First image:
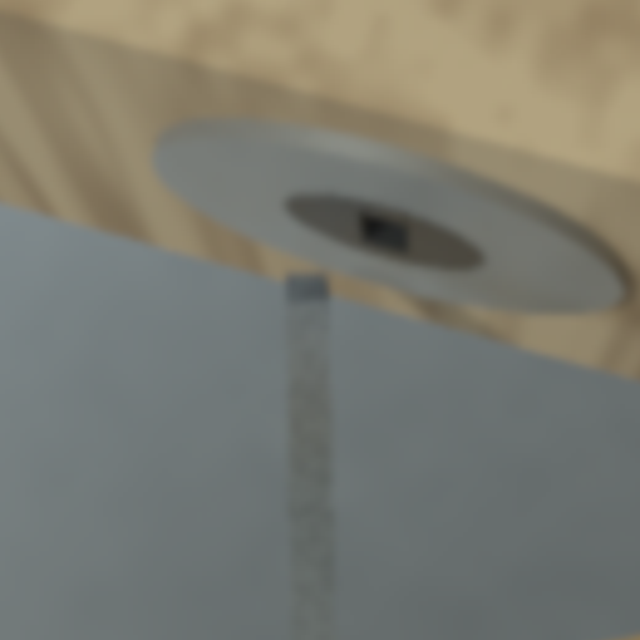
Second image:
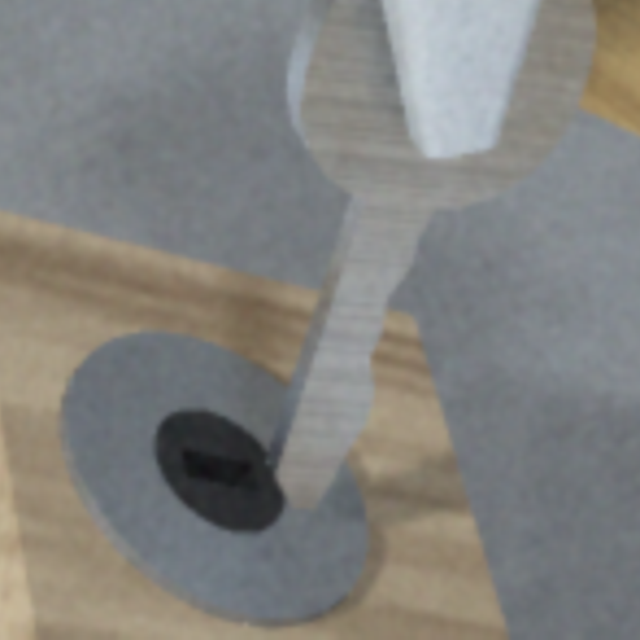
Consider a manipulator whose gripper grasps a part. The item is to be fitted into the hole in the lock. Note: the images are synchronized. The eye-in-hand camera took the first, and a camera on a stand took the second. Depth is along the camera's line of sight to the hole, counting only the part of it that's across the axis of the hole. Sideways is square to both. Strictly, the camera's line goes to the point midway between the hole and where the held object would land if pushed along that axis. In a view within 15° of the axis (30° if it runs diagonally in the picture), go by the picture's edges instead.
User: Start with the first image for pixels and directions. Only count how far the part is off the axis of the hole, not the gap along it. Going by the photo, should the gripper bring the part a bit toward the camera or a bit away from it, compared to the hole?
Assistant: A bit toward the camera, 5.6 mm.

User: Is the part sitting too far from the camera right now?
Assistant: Yes

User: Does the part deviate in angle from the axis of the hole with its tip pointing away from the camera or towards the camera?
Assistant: Away

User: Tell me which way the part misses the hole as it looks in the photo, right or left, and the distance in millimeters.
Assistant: Left, 3.8 millimeters

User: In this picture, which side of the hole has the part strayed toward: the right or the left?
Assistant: It has strayed toward the left.
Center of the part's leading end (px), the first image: x=307, y=279
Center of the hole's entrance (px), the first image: x=384, y=232
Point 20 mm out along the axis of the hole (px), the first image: x=292, y=540
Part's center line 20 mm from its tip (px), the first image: x=312, y=578
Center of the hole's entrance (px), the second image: x=219, y=470
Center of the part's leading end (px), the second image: x=298, y=500
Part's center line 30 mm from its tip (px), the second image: x=401, y=188
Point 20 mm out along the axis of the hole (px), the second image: x=341, y=318
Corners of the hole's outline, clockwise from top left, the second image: x=180, y=448, x=252, y=464, x=259, y=492, x=186, y=476
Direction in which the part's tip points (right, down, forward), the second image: [-0.30, 0.93, 0.22]
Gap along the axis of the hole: 3.0 mm
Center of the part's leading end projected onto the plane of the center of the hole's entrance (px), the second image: x=280, y=522
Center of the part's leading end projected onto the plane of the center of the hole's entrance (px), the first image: x=320, y=235
